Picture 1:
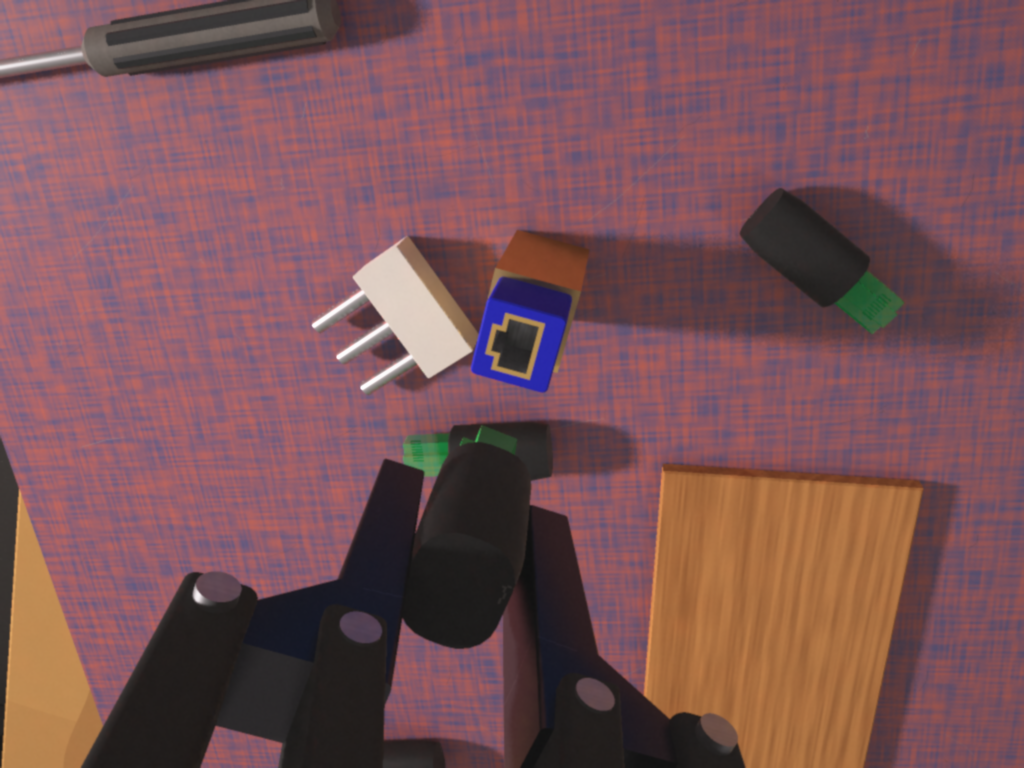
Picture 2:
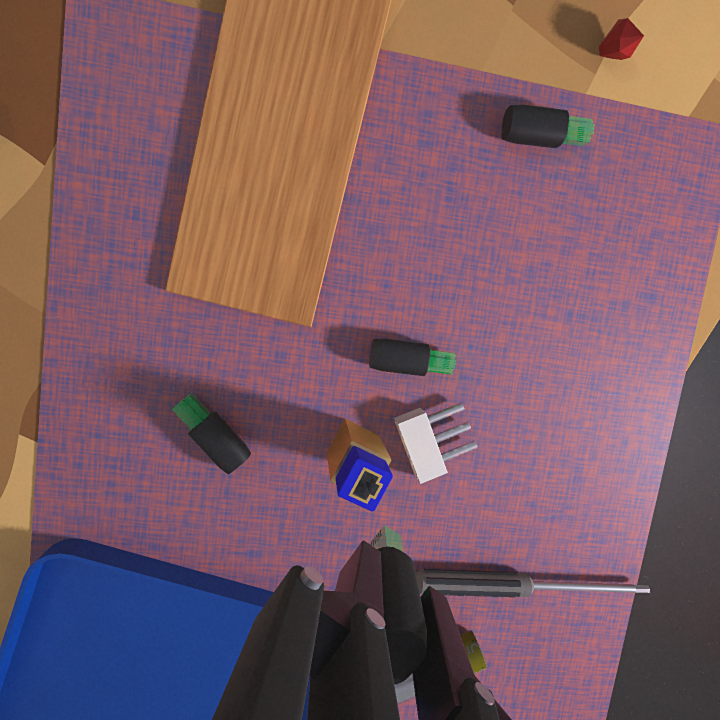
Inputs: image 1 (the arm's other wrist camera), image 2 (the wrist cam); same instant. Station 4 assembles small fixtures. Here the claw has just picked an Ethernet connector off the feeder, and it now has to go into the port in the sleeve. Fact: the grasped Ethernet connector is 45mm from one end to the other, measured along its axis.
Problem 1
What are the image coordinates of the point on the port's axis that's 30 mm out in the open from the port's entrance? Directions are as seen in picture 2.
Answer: [375, 516]
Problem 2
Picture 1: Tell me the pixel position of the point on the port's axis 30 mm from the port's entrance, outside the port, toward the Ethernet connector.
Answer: [498, 398]
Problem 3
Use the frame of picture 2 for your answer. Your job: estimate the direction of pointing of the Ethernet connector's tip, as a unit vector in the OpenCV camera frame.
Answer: [-0.02, -0.22, 0.97]
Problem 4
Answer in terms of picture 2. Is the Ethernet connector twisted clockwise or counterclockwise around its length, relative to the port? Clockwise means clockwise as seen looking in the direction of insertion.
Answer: Clockwise
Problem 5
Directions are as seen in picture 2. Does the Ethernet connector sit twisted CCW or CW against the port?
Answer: It sits twisted 7° CW.
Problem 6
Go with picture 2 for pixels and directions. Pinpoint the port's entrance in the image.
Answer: [365, 485]
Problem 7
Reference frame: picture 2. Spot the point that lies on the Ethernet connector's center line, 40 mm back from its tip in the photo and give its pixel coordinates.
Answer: [391, 638]
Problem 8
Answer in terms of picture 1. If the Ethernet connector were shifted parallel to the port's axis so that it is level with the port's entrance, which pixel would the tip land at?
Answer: [523, 354]
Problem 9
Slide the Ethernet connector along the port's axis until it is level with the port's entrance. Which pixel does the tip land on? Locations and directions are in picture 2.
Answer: [363, 481]
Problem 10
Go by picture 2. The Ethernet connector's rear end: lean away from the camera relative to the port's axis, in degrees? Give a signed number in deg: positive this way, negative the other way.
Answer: 3
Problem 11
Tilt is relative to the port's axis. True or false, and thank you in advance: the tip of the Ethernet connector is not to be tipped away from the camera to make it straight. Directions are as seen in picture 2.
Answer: False
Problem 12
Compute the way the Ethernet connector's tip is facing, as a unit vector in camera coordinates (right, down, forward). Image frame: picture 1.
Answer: [0.07, -0.28, 0.96]
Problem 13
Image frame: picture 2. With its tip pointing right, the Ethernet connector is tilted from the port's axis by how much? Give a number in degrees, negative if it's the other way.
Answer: 7
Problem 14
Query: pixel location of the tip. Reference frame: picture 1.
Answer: [487, 460]
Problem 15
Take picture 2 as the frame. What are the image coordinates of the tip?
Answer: [382, 542]
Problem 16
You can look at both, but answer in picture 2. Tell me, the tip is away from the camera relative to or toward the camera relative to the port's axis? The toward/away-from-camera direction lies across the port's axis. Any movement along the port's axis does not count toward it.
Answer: Toward
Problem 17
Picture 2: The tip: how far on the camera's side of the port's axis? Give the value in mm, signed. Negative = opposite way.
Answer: 2.3
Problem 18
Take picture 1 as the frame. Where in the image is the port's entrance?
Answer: [517, 346]
